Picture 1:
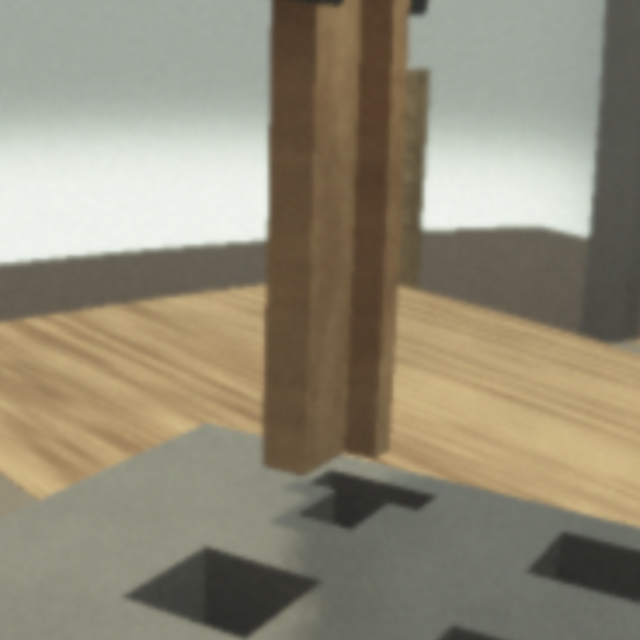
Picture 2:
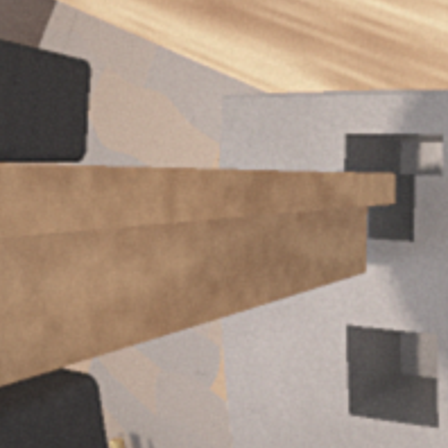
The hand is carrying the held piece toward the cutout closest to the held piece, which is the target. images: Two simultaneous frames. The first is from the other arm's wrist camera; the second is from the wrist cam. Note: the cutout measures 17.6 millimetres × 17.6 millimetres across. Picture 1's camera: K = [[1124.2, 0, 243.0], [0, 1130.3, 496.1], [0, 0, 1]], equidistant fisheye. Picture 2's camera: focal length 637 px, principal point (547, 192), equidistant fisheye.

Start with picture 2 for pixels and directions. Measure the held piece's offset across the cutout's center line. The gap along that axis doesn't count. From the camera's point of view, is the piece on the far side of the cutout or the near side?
The far side

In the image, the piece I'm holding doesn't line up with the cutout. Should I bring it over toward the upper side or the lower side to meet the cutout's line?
upper

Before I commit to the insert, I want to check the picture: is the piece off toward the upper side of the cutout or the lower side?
It's off toward the lower side in the picture.
